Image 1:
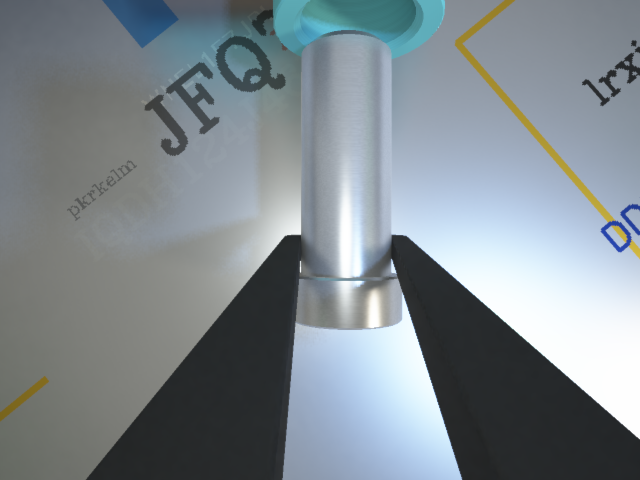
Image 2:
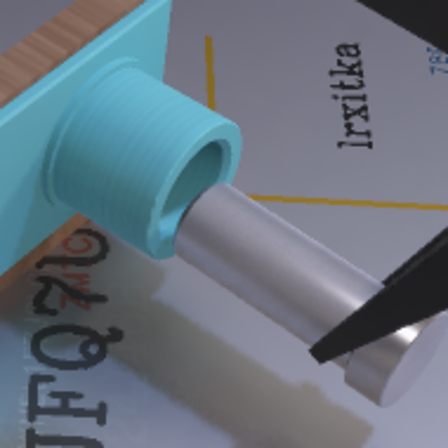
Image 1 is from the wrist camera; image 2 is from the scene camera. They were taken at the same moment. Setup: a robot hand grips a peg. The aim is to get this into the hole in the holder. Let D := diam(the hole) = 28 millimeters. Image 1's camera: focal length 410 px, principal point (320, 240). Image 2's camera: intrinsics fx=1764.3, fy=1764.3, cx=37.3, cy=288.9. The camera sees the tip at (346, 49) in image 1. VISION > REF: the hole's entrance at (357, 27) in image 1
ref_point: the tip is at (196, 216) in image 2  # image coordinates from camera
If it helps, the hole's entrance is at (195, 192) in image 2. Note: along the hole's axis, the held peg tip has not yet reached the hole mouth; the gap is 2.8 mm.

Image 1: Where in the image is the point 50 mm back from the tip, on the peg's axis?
(345, 244)

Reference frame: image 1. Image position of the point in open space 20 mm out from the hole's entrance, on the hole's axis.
(360, 107)

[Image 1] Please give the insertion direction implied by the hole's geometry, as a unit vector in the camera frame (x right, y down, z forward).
[-0.03, -1.00, 0.05]

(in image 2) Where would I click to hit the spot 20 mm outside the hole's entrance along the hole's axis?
(258, 228)

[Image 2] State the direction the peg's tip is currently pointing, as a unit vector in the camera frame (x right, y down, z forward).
[-0.74, -0.53, 0.40]

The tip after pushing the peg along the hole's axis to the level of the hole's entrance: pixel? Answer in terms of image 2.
(187, 211)

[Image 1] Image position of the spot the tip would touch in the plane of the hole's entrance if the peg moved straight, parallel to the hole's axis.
(345, 38)

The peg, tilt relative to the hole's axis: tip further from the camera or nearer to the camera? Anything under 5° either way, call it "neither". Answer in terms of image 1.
neither

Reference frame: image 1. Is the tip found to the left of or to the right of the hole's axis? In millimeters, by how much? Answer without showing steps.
Left, 3.0 mm

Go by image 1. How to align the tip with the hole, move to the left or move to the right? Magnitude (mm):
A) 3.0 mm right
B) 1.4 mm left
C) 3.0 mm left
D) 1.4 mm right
A

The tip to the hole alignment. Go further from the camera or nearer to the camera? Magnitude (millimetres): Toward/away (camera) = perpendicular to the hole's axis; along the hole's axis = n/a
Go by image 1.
Nearer, 4.8 mm

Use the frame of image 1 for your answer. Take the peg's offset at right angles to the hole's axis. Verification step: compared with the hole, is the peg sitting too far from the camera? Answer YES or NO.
YES
